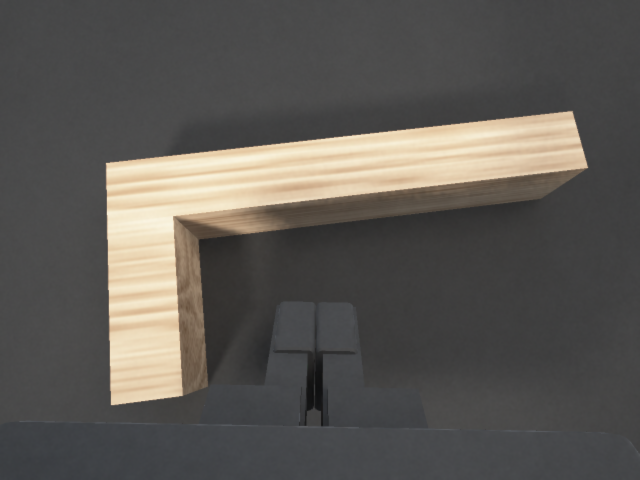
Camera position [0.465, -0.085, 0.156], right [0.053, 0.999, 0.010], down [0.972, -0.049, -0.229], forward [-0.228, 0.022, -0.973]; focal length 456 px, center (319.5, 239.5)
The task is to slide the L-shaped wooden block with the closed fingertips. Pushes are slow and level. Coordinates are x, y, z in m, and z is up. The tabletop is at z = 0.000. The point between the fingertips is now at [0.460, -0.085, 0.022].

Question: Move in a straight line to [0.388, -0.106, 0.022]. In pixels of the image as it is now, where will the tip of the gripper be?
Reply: [240, 106]

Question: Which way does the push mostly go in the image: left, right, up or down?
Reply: up

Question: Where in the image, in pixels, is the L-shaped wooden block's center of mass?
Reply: [299, 214]

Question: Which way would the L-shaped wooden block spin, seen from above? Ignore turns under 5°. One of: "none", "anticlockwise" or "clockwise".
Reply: clockwise

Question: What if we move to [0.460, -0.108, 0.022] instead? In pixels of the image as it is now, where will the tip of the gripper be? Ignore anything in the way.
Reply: [236, 335]

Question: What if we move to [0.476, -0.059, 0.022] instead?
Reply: [410, 383]

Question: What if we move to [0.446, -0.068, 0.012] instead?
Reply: [367, 284]

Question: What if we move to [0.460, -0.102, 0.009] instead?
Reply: [261, 335]
